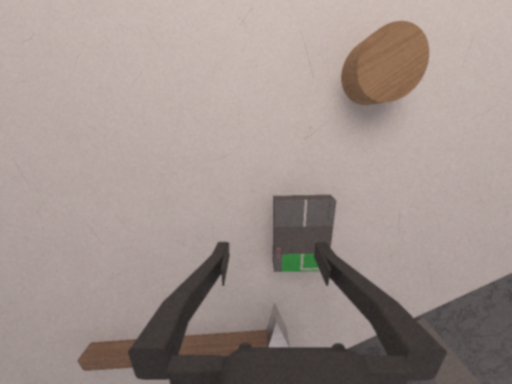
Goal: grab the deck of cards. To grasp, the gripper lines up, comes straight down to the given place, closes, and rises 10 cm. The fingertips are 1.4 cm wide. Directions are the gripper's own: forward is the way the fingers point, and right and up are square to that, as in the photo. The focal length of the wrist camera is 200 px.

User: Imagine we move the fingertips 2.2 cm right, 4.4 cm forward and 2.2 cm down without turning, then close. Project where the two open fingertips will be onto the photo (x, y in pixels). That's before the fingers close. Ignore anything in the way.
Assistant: (256, 241) and (321, 241)

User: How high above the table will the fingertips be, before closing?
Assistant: 0.8 cm

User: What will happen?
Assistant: A finger hits the deck of cards on the way in.
